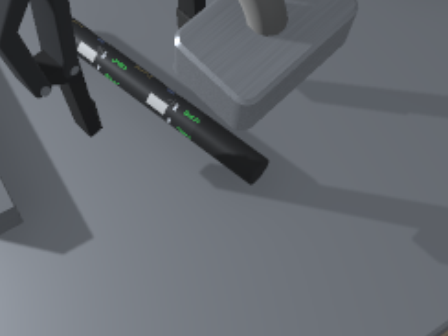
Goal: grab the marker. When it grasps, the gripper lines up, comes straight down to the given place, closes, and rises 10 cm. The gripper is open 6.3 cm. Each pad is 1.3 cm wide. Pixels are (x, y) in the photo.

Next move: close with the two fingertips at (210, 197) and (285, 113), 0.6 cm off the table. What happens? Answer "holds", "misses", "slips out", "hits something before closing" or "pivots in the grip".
holds
